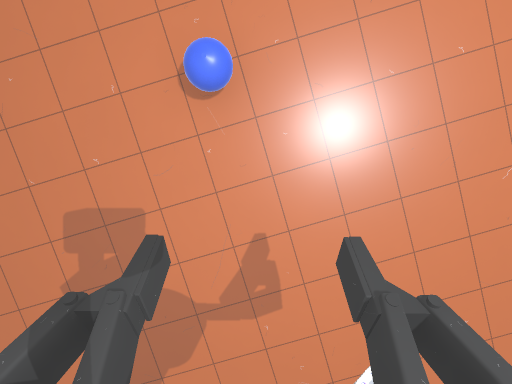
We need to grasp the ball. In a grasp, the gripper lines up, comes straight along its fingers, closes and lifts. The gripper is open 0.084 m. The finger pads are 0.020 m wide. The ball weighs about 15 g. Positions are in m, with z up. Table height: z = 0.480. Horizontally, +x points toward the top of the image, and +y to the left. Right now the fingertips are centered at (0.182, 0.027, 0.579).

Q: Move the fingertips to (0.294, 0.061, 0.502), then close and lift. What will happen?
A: It's held firmly, and lifts cleanly.

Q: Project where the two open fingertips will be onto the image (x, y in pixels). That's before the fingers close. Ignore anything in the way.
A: (150, 67) and (264, 68)

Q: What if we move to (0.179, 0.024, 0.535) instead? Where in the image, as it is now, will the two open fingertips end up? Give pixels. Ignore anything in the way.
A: (194, 231) and (320, 232)

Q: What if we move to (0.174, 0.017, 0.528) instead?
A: (206, 235) and (328, 236)

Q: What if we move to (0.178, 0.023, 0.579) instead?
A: (174, 255) and (345, 256)

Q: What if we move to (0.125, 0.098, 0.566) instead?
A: (52, 340) and (202, 341)

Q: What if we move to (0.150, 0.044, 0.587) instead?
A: (127, 320) and (305, 321)

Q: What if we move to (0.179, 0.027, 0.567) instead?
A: (175, 245) and (331, 247)

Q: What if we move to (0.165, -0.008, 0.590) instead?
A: (237, 292) and (421, 293)

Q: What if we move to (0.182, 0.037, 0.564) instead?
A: (158, 239) and (311, 241)
